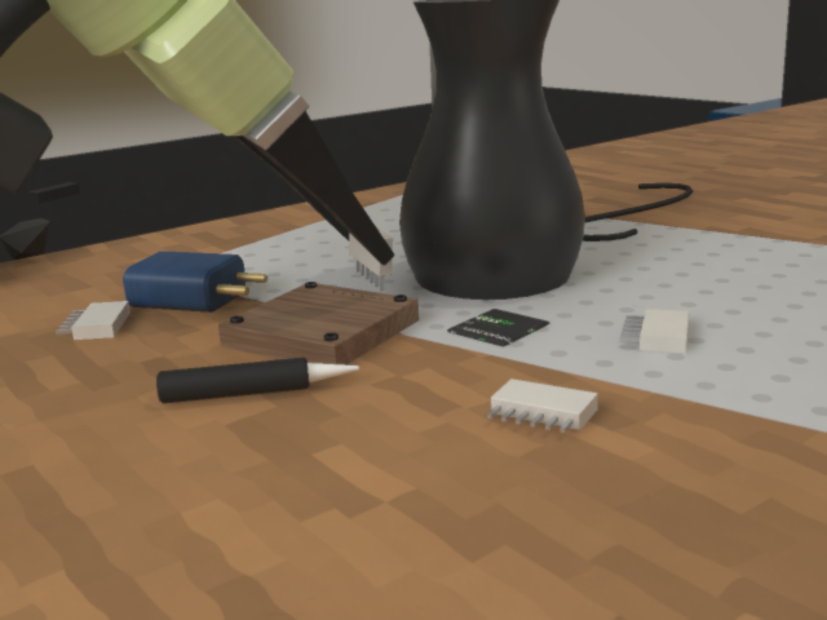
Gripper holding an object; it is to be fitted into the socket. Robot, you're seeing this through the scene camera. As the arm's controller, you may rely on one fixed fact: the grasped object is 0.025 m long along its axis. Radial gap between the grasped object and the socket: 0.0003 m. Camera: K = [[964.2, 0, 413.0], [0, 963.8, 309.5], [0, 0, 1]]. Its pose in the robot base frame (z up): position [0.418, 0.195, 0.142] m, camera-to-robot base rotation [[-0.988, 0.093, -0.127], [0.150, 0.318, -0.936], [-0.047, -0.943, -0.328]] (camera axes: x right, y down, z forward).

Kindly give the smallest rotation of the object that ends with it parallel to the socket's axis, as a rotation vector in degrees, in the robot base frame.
[4, 5, 0]

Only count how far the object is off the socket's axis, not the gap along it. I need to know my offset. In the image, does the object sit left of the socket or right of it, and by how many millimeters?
Right of it, 5.2 mm

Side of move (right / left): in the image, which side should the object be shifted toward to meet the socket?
Left

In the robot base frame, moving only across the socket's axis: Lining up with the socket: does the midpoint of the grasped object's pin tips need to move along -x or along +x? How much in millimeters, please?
6.4 mm +x

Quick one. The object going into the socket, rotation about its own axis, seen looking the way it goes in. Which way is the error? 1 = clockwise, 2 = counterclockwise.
1

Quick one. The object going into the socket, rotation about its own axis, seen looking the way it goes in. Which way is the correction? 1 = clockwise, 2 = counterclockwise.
2

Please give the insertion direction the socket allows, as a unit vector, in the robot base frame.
[0.00, 0.00, -1.00]

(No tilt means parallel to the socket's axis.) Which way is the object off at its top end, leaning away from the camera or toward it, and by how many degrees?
Toward the camera, 4°

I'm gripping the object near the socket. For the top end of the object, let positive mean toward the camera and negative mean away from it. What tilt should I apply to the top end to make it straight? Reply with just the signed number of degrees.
-4

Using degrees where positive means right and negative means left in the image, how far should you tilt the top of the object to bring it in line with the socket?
-5°

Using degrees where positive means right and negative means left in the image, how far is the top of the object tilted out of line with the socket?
5°

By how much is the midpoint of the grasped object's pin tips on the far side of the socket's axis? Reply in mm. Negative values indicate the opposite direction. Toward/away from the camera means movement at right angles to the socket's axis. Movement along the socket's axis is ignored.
15.3

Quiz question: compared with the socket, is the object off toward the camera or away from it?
Away from it

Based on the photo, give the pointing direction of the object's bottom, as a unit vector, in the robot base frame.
[0.08, -0.07, -0.99]

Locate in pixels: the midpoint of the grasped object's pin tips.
(369, 280)

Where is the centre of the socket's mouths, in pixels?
(358, 295)

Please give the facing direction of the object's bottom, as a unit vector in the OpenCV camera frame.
[-0.05, 0.92, 0.38]

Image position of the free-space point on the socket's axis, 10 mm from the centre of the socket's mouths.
(357, 273)

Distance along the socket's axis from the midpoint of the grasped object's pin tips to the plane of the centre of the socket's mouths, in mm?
1.4 mm

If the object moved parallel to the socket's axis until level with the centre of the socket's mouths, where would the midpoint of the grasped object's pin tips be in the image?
(369, 283)

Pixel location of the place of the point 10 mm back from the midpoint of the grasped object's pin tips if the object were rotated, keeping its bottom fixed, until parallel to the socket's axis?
(367, 259)

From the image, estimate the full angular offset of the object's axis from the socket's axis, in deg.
6
